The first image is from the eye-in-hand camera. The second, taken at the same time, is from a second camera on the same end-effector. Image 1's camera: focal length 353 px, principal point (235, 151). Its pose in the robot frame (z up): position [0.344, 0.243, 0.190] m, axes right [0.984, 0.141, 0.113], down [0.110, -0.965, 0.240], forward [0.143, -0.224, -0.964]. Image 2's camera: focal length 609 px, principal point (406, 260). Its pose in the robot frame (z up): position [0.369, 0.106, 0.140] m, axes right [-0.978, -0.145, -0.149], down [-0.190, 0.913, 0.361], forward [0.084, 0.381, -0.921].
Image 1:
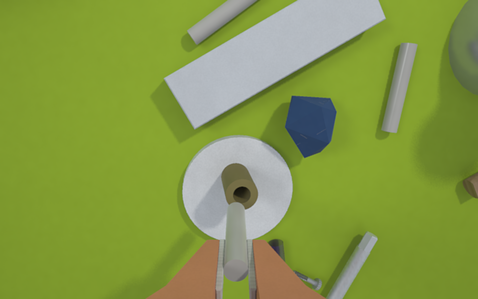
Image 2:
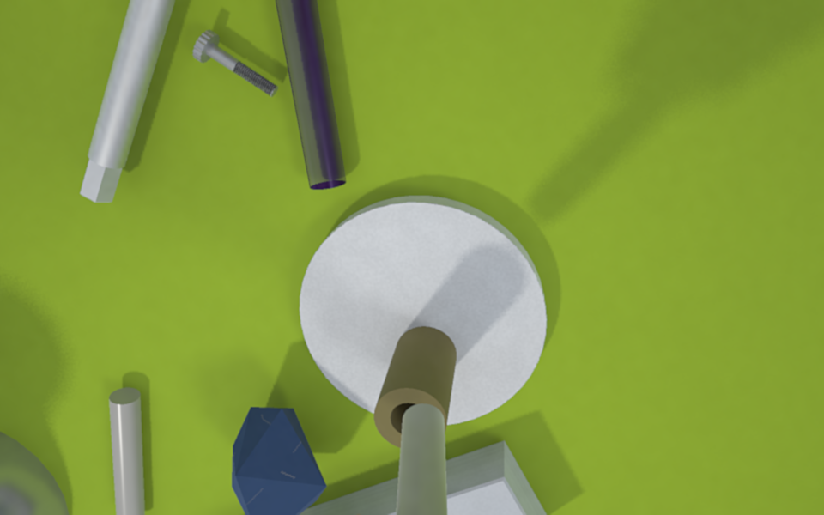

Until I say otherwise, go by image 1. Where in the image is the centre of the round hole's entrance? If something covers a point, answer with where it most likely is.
(241, 194)
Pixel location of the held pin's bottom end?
(235, 210)
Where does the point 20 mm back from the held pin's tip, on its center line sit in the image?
(235, 231)
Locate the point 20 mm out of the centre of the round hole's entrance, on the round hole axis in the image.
(248, 212)
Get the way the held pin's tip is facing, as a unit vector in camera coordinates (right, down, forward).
[0.00, -0.25, 0.97]
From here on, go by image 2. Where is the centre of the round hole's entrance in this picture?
(410, 419)
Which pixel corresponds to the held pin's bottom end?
(423, 421)
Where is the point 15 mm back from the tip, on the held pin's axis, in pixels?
(422, 473)
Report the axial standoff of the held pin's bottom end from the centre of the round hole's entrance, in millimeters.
6.7
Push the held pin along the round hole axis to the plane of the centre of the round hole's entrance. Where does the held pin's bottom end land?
(427, 401)
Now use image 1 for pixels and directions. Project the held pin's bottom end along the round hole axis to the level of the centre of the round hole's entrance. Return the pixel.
(234, 204)
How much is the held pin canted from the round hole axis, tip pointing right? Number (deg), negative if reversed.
6
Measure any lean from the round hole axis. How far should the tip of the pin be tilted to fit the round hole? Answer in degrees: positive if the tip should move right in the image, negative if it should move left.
-6°
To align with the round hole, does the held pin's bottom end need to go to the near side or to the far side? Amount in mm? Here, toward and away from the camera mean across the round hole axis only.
3.7 mm to the near side
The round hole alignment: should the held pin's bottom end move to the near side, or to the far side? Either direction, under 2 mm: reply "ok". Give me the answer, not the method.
near side
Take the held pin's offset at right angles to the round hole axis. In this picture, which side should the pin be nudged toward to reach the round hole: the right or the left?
It should be nudged toward the right.
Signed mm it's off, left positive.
4.9 mm
